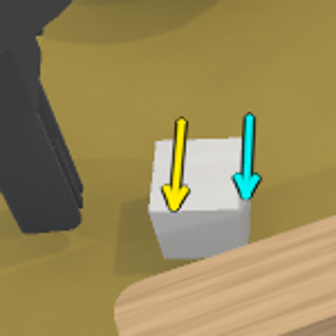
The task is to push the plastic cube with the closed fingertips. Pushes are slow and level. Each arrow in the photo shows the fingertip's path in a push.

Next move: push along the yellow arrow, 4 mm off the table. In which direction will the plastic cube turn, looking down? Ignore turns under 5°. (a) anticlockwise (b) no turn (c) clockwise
a
